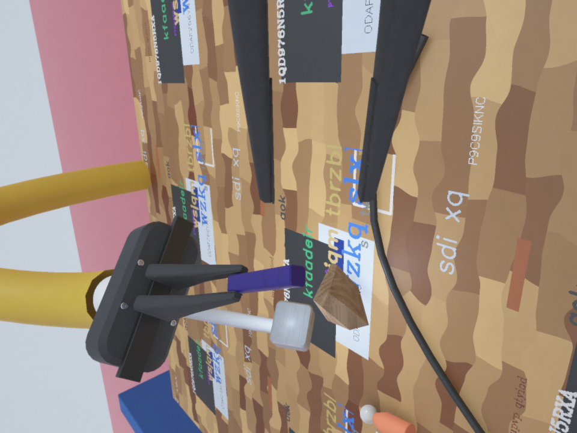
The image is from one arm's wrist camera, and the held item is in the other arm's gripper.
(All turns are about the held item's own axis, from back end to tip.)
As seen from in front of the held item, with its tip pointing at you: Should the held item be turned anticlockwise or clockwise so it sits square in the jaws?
Clockwise
